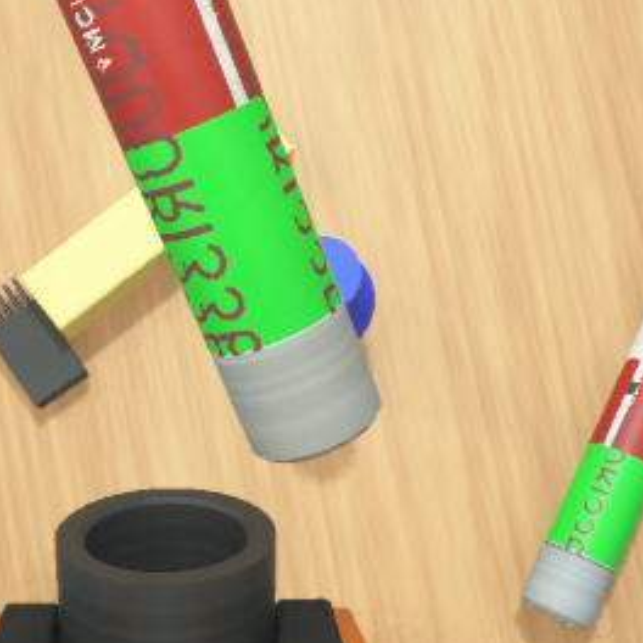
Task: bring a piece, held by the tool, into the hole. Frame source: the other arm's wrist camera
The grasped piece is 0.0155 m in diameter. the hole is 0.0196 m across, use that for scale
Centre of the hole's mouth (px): [166, 531]
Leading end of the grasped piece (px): [318, 431]
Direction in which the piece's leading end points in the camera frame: [0.38, 0.87, 0.32]
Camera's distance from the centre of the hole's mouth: 13.0 cm
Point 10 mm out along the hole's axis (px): [164, 454]
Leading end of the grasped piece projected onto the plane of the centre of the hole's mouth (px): [316, 546]
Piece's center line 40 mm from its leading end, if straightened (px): [328, 59]
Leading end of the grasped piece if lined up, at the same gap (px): [163, 419]
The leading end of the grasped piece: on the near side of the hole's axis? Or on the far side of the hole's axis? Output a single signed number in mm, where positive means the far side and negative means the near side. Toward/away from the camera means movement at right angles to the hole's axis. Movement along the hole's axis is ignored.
-3.8
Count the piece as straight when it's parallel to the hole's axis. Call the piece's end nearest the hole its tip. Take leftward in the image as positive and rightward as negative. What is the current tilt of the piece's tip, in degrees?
-22°
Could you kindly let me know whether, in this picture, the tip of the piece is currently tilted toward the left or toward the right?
The tip is tilted toward the right.
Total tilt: 22°
